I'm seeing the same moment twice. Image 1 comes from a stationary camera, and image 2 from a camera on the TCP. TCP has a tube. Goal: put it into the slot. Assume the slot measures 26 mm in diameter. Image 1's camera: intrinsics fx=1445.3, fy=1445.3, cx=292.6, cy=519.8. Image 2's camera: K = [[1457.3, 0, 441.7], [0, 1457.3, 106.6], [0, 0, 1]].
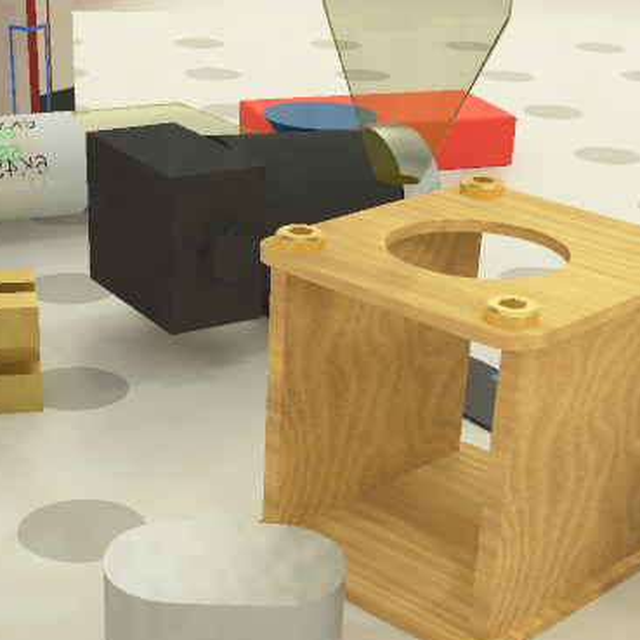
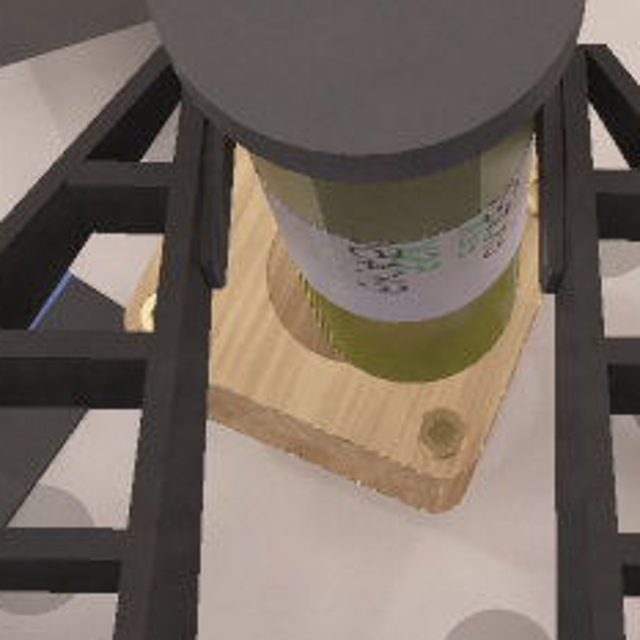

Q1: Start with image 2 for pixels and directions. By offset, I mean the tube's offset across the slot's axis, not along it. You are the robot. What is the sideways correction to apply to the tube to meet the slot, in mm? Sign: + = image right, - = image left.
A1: -8.1 mm

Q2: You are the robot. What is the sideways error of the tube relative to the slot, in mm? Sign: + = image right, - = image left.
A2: +8.1 mm

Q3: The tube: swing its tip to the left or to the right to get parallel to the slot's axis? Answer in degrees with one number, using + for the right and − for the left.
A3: -3

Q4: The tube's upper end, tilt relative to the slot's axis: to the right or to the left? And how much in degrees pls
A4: left, 3°

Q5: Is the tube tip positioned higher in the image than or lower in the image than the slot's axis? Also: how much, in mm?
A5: lower, 9.8 mm

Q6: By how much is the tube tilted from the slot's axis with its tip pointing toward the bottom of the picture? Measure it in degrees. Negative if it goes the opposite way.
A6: +1
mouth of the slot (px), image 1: (477, 247)
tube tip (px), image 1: (398, 179)
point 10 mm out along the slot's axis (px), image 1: (484, 176)
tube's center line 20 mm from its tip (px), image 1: (414, 23)
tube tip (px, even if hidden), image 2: (419, 324)
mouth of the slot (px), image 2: (360, 270)
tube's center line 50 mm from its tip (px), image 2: (402, 202)
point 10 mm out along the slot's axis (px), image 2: (358, 251)
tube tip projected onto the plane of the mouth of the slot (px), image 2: (418, 341)
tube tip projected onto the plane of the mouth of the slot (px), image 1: (392, 253)

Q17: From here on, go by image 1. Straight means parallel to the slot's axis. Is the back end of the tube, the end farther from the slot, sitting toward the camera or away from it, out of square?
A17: Away from it

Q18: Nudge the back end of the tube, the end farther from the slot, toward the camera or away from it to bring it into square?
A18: Toward the camera
